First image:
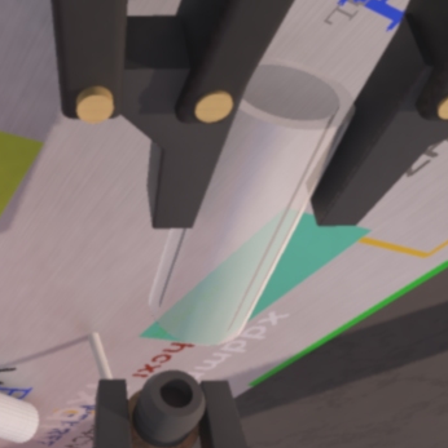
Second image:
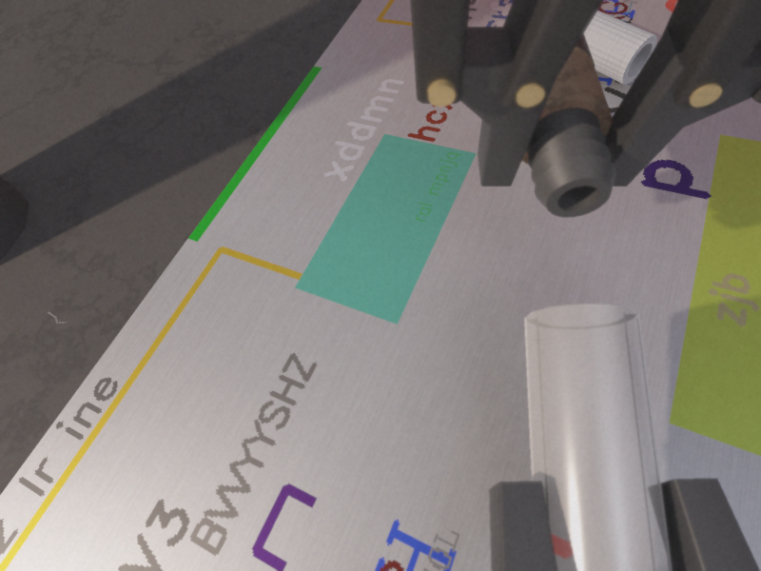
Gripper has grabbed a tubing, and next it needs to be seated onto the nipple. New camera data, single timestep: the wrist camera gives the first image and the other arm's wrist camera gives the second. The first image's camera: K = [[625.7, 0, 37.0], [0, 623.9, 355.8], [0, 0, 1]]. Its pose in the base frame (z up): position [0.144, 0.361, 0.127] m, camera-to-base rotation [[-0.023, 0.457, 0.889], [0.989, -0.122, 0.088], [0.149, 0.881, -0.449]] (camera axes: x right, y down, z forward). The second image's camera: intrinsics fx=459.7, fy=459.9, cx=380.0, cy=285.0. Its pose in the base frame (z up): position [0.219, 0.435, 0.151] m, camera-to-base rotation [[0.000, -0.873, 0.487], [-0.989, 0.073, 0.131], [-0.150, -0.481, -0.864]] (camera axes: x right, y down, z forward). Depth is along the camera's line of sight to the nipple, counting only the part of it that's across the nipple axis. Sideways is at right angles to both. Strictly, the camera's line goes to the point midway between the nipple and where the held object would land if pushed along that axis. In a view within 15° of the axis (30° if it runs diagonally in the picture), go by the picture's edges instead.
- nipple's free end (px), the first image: (176, 392)
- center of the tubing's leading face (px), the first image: (196, 309)
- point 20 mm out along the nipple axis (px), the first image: (197, 354)
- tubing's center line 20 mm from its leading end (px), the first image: (225, 239)
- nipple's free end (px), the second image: (578, 198)
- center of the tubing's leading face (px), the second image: (579, 317)
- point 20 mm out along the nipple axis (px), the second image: (601, 284)
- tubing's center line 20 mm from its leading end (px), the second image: (588, 421)
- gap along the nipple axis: 21.9 mm
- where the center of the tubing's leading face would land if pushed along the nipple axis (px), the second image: (558, 228)
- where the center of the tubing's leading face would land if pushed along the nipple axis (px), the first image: (174, 355)
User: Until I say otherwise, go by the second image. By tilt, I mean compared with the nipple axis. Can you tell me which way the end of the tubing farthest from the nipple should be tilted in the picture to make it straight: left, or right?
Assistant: Right
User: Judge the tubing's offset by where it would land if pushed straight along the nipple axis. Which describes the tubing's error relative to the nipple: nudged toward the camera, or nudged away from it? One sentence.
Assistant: It's nudged away from the camera.
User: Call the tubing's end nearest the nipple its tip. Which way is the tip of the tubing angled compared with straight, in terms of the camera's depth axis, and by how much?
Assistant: Toward the camera, 8°
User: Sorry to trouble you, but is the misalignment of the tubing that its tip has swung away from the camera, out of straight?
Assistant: No
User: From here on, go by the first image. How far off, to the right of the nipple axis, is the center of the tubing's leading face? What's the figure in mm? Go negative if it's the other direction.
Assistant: -4.4
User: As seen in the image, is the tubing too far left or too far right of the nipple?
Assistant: Too far left
